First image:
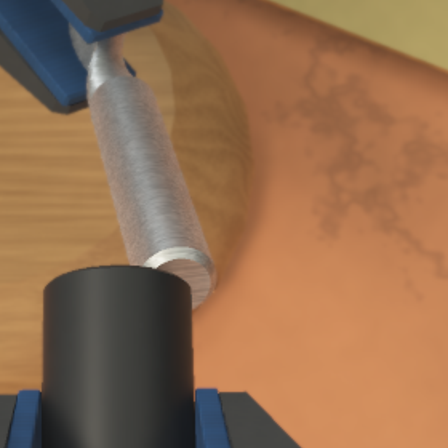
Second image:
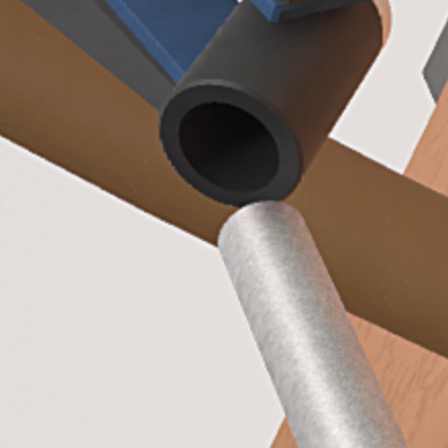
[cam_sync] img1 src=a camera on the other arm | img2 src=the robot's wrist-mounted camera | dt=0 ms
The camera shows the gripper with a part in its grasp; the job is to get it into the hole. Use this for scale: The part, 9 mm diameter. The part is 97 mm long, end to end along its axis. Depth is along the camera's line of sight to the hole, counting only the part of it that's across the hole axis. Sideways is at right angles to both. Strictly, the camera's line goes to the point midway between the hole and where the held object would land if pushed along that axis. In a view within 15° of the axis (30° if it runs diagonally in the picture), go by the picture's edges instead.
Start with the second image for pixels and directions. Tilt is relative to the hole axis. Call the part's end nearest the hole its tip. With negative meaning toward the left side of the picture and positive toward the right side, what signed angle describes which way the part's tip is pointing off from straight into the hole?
-32.4°
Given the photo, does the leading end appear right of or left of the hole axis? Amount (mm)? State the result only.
right, 7.1 mm
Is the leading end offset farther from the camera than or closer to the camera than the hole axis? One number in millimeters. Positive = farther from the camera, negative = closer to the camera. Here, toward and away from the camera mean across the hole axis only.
5.2
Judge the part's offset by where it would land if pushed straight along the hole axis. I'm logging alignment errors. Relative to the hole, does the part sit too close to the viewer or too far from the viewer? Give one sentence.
It sits too far from the viewer.
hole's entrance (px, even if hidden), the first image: (117, 288)
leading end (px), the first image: (178, 286)
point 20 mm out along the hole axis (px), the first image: (115, 116)
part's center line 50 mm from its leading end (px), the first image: (115, 81)
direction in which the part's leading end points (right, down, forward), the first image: [0.16, 0.52, -0.84]
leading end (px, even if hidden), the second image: (259, 231)
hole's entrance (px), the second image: (228, 147)
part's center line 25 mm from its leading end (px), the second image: (331, 398)
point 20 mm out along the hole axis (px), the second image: (145, 268)
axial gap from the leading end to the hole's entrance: 2.2 mm
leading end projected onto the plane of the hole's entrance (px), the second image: (267, 218)
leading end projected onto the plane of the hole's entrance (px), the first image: (178, 305)
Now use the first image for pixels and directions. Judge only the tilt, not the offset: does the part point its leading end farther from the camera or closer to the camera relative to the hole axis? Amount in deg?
closer, 35.7°
